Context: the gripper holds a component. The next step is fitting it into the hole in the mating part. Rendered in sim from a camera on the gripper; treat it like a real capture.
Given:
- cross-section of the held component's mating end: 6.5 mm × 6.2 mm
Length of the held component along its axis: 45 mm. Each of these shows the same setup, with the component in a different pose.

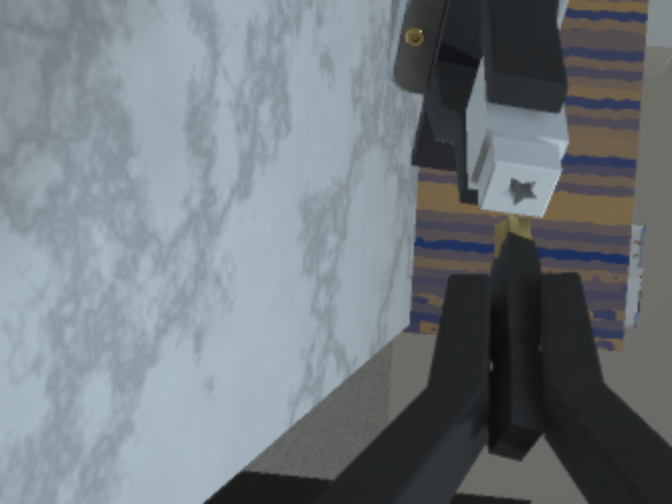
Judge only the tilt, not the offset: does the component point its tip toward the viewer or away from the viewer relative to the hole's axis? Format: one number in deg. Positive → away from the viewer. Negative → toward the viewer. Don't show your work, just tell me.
+7.1

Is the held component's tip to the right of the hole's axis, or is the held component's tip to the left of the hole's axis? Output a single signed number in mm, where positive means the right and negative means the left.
-2

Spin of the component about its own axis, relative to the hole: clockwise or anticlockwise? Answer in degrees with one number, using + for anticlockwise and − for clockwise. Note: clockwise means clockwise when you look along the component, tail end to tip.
-10.8

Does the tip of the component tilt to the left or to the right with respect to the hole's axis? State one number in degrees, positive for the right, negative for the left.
+2.1
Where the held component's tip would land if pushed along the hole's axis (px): (512,203)
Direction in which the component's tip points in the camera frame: [-0.03, -0.63, 0.77]
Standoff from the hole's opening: 6 mm

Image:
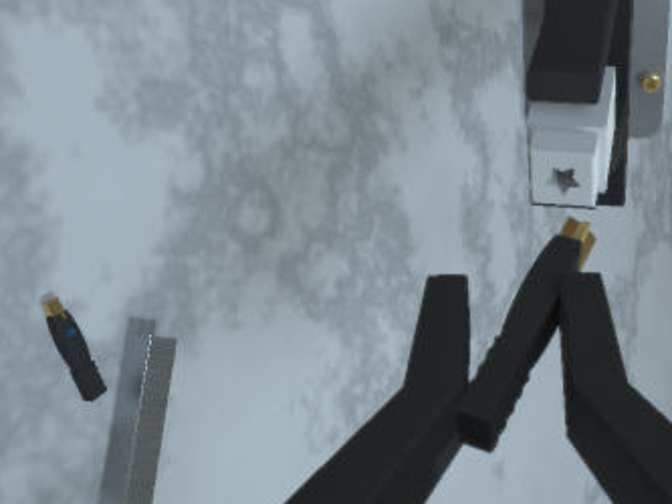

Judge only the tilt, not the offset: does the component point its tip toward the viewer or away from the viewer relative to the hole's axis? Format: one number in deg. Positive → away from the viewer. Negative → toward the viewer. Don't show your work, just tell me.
-1.8

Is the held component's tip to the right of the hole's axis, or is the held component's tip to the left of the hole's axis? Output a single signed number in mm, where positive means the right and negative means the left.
+5

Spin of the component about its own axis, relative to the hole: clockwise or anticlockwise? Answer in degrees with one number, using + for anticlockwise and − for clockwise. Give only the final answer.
-2.4

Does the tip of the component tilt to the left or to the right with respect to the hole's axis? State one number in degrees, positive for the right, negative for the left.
+12.7
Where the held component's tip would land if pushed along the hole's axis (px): (587,184)
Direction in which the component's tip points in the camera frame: [0.36, -0.60, 0.72]
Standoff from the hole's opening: 13 mm

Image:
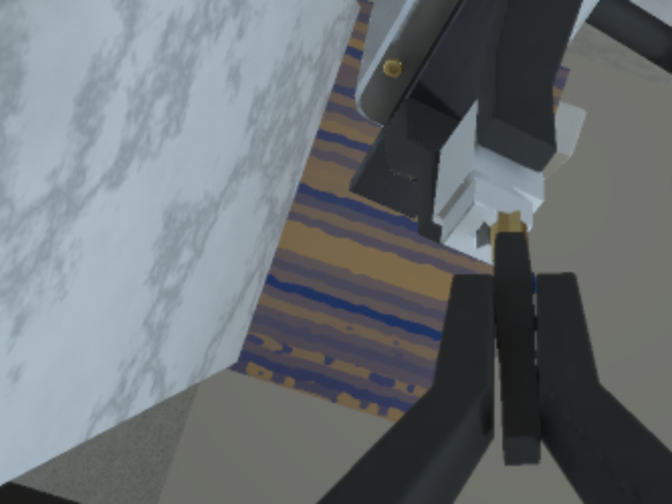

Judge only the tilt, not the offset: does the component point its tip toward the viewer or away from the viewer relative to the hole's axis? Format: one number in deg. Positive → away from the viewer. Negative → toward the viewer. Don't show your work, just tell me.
-2.2

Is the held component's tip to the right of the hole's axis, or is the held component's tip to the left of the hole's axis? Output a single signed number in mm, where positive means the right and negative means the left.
+4

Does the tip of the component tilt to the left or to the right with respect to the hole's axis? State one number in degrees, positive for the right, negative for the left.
-3.5
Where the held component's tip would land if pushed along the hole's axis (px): (508,211)
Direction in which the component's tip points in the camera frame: [-0.07, -0.69, 0.72]
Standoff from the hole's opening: 2 mm

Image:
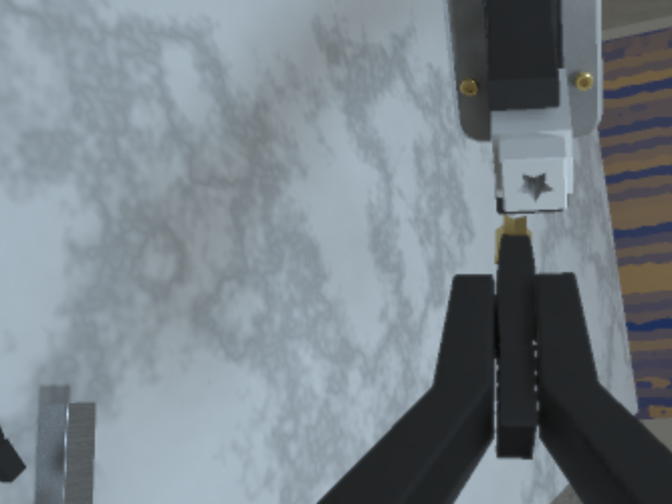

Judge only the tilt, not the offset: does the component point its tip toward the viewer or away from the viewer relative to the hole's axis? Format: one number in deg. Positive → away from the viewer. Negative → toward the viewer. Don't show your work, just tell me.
0.0

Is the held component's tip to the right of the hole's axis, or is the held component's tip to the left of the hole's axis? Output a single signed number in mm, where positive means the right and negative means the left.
-4

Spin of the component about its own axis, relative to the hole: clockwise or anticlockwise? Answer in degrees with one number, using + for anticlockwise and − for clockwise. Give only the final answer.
-7.7

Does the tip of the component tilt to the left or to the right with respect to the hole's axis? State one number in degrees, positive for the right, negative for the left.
0.0
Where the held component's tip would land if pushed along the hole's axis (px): (513,185)
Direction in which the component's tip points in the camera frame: [-0.03, -0.63, 0.77]
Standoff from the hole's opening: 11 mm

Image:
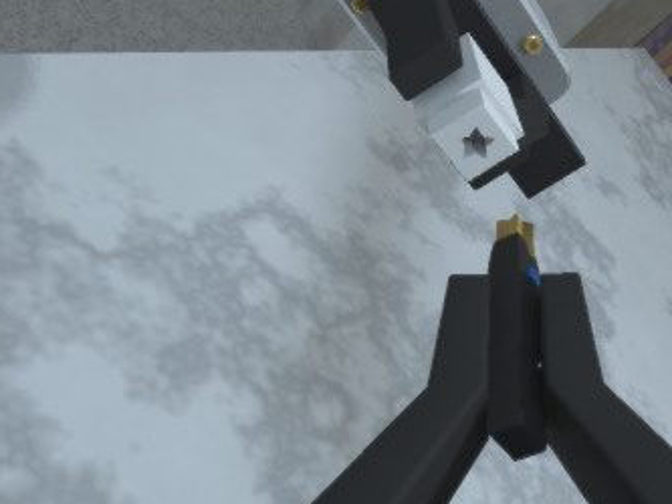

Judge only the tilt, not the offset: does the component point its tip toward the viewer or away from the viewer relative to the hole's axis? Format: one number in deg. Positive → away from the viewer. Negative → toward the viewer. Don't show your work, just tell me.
-4.5

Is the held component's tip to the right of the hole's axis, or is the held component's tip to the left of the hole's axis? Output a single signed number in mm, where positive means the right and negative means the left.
+3

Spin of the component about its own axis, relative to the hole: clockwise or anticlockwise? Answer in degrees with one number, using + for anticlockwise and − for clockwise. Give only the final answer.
-2.9

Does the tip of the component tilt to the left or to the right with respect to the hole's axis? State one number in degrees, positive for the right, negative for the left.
+10.0
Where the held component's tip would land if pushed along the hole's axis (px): (499,173)
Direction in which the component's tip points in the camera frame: [-0.03, -0.63, 0.77]
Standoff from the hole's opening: 18 mm
